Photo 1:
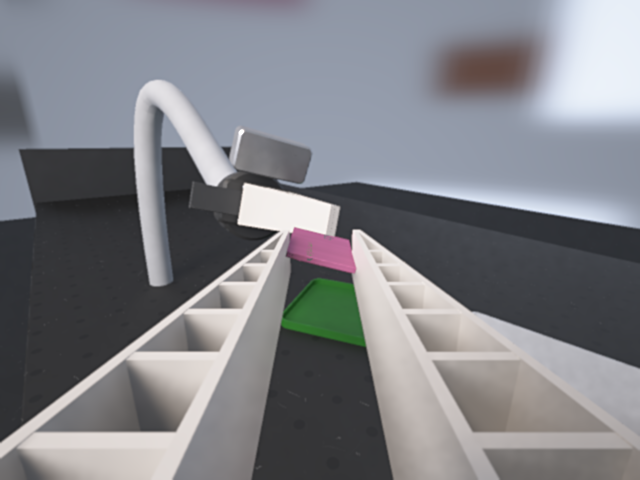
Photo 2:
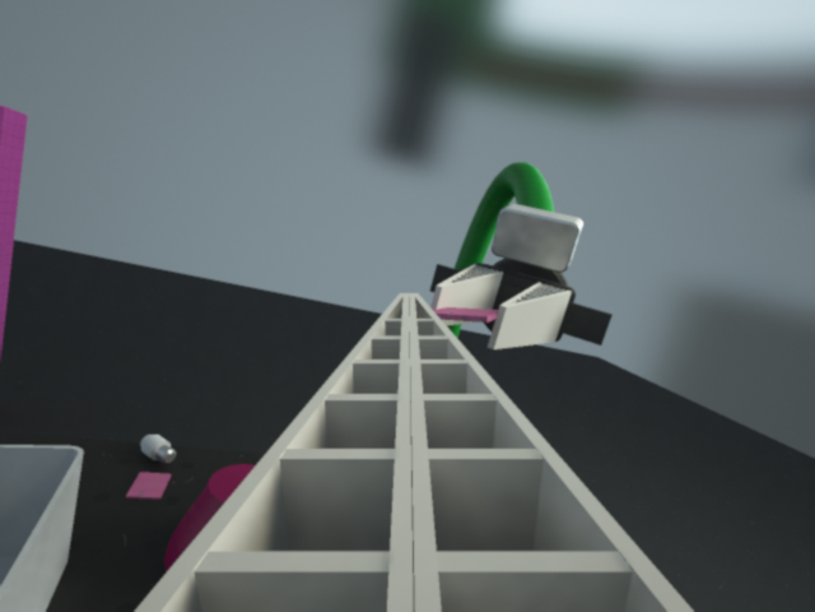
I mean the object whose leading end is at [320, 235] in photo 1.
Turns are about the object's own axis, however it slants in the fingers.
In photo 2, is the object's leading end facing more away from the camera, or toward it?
toward

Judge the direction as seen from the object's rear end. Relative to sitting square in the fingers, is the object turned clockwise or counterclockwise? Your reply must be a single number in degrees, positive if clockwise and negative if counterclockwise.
+14

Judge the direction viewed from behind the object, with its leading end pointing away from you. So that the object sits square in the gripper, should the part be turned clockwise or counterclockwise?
counterclockwise

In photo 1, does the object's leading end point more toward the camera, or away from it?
away

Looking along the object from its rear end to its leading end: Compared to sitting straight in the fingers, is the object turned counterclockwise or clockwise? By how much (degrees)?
clockwise, 14°
